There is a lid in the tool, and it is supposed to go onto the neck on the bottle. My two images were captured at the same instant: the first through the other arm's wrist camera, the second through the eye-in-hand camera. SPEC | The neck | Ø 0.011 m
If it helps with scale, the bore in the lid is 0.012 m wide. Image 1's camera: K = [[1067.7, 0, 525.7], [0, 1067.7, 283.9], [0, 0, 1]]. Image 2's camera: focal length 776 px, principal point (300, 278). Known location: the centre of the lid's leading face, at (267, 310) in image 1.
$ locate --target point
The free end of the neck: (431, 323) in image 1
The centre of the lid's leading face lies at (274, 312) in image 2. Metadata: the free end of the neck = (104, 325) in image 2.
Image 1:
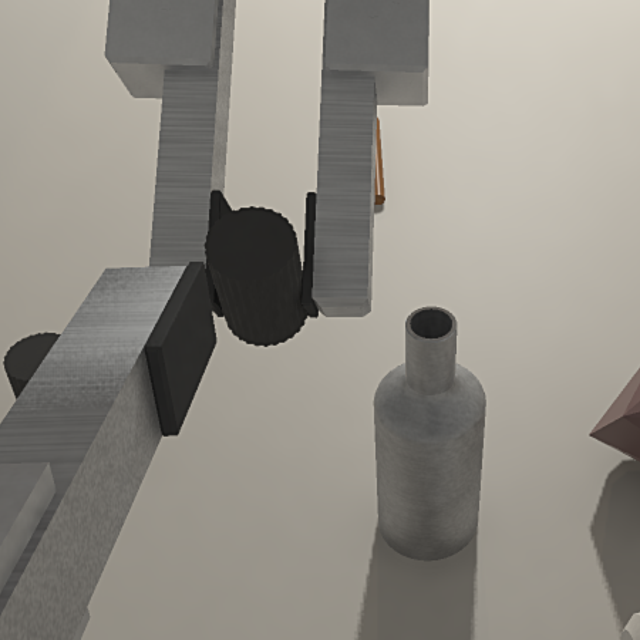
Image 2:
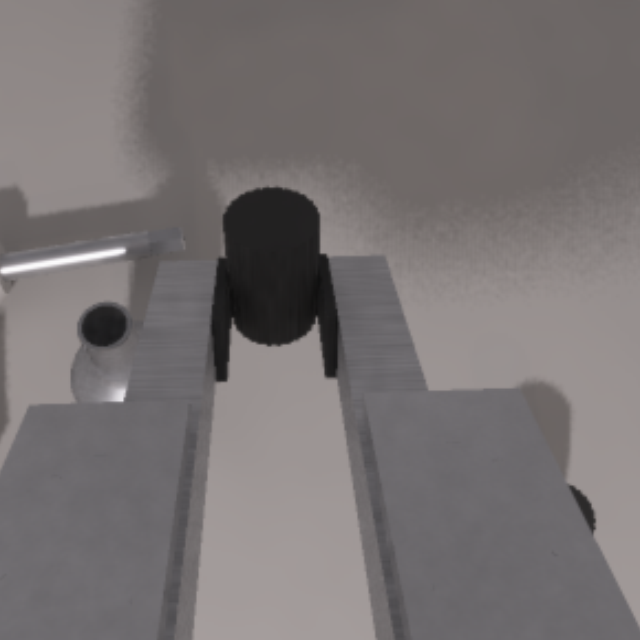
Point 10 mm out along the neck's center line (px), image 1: (431, 288)
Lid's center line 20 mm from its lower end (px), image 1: (254, 257)
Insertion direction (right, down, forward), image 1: [-0.07, 0.74, 0.67]
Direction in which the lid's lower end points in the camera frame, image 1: [-0.08, 0.53, 0.84]
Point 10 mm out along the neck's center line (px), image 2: (93, 303)
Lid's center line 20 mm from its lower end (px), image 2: (272, 238)
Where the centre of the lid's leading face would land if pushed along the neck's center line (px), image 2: (274, 319)
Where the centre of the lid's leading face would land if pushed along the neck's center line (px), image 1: (268, 322)
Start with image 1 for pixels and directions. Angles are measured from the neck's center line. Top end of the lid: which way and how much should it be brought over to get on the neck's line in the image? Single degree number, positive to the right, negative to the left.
2°
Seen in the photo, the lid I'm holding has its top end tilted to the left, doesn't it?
Yes
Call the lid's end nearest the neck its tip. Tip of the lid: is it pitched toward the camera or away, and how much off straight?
Away, 15°
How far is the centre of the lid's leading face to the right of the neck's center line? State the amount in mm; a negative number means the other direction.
-33.6
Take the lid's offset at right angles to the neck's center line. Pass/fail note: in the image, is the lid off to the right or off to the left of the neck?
Off to the left
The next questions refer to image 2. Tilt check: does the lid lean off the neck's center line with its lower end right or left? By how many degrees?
Left, 4 degrees
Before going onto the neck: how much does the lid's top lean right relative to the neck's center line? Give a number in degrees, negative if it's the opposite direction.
+4
